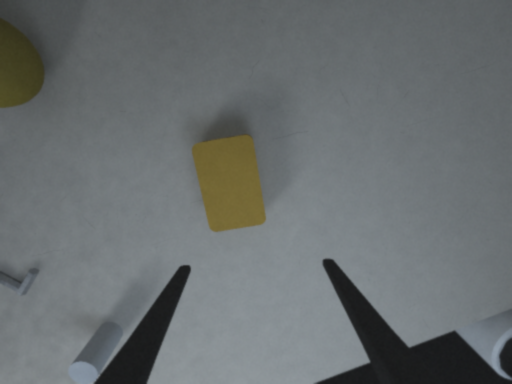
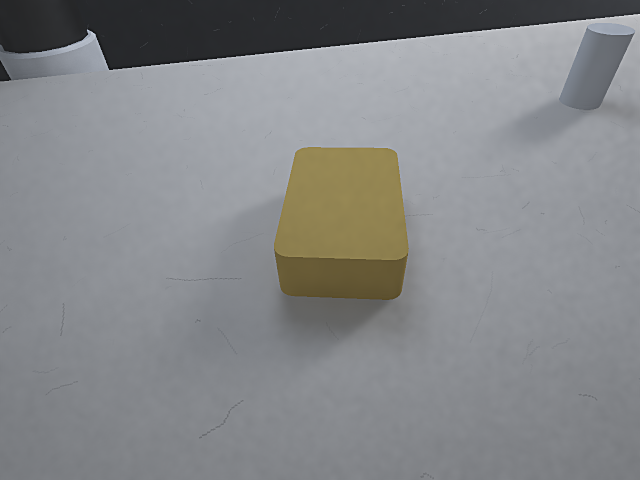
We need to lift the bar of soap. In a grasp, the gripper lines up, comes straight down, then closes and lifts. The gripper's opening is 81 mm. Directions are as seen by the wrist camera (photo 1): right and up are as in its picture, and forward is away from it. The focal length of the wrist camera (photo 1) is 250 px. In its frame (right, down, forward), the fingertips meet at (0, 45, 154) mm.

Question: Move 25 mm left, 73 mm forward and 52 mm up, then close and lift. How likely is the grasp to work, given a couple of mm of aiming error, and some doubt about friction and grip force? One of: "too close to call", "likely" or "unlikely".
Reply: too close to call

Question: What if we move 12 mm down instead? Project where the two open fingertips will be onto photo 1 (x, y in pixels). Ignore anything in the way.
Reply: (190, 287) and (322, 281)

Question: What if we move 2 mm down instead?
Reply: (190, 272) and (322, 266)
